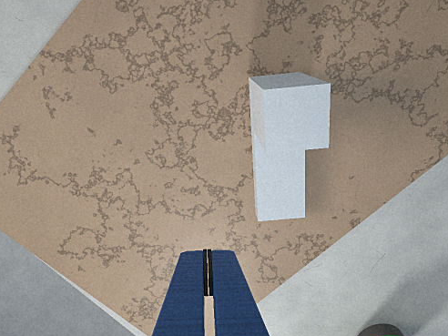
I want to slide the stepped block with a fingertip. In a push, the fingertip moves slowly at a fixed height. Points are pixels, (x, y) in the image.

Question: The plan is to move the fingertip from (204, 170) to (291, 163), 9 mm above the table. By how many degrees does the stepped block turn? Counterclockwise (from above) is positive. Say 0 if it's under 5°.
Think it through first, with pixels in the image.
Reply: In the image, it goes mostly right.
The center of mass is at (282, 130). Projected to the push's height, it's at (277, 125).
The push's line passes below the center of mass.
Pushing right, below the center of mass, turns it counterclockwise.
Answer: 34
